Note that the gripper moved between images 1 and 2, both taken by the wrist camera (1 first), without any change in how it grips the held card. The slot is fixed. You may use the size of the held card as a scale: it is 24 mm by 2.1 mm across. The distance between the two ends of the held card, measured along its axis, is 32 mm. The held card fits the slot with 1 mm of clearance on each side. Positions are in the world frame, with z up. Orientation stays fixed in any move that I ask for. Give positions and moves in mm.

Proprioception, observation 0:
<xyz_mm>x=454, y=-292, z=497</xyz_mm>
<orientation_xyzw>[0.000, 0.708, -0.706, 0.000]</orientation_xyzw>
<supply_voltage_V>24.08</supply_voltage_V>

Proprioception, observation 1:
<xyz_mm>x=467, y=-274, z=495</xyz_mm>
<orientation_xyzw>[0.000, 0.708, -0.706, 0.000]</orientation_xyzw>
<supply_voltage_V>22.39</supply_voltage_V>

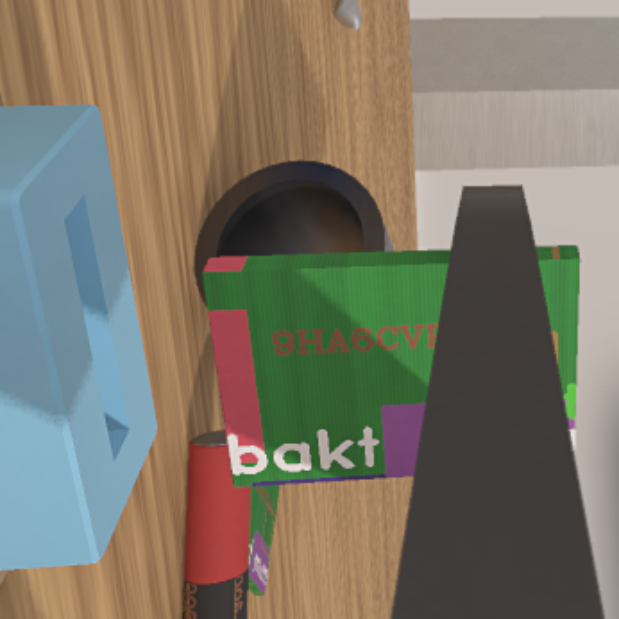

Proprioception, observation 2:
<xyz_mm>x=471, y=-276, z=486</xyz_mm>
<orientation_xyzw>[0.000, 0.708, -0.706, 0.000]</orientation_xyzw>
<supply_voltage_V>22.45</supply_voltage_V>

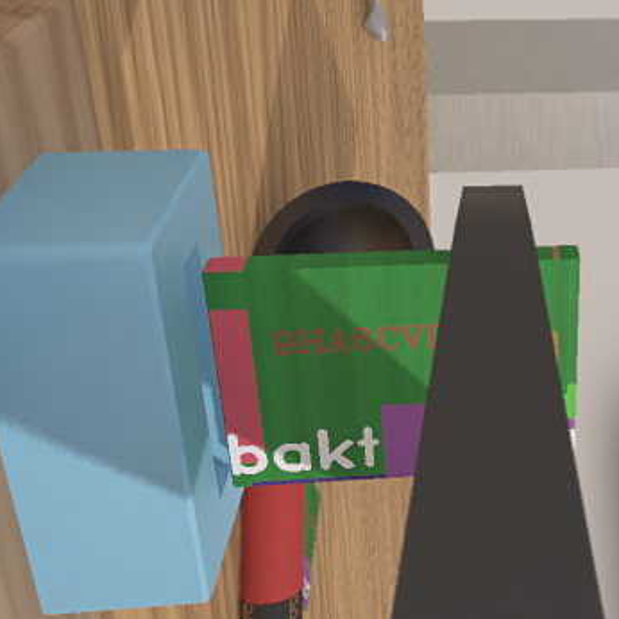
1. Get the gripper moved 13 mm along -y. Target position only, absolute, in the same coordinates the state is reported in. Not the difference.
x=471, y=-289, z=486

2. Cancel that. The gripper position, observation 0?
x=454, y=-292, z=497
